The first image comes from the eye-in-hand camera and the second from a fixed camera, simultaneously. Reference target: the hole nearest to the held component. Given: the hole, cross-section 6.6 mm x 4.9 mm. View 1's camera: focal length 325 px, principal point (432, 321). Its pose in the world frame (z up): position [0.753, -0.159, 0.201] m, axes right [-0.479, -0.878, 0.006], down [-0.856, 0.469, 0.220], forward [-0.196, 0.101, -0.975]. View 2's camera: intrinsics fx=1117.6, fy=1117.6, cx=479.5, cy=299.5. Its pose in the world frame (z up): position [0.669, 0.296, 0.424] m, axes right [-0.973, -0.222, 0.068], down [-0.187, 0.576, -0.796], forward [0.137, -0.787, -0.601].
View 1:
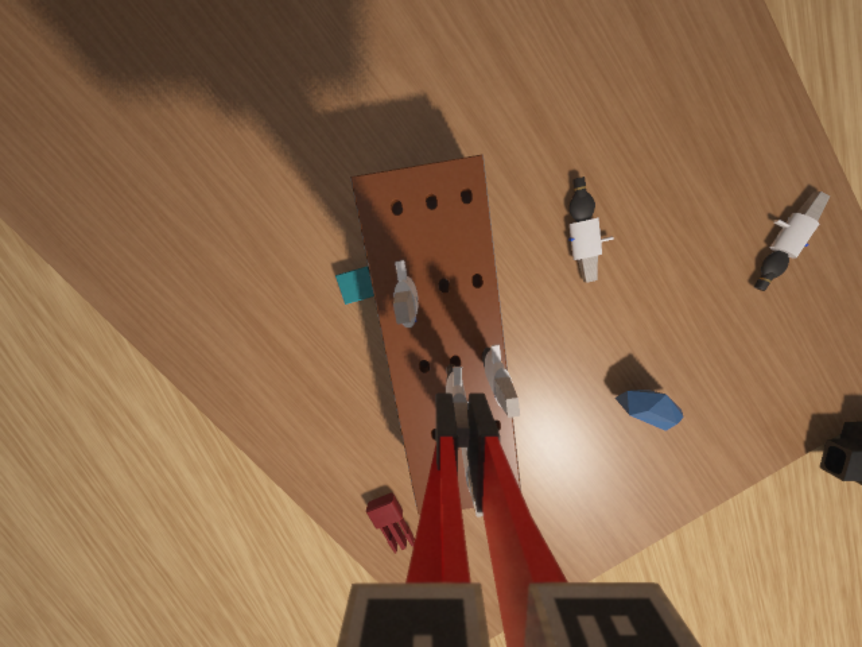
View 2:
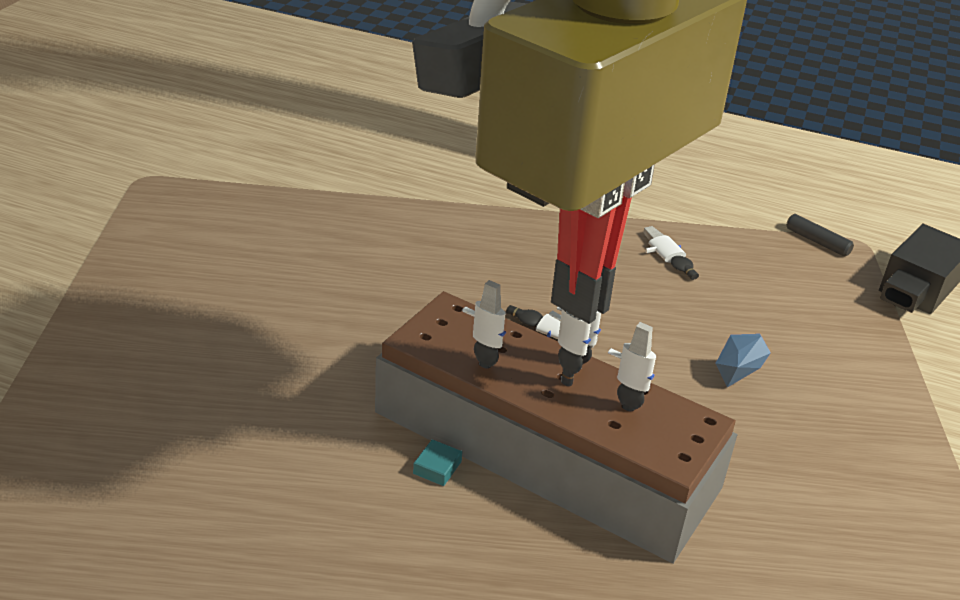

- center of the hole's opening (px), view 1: (455, 361)
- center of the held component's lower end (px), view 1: (451, 370)
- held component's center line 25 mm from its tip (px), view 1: (454, 391)
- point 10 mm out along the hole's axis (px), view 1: (457, 369)
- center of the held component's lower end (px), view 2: (566, 382)
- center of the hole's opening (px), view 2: (562, 377)
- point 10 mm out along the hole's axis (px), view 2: (565, 362)
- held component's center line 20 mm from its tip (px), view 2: (571, 352)
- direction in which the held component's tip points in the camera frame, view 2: [-0.06, 0.80, 0.60]
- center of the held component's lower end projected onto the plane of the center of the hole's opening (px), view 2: (566, 383)
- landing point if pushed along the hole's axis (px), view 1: (451, 369)
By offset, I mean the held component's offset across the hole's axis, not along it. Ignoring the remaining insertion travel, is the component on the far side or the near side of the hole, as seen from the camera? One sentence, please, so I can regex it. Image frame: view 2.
It is on the near side.
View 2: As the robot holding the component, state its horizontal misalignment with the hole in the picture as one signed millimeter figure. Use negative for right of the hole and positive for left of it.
-2.4 mm
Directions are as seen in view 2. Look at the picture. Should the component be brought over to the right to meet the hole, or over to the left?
left
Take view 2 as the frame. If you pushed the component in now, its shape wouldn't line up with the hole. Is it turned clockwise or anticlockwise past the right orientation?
It's turned clockwise past it.
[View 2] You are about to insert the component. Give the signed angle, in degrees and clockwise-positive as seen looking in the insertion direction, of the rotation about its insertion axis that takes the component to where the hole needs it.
-9°
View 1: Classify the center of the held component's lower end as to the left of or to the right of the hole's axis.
left
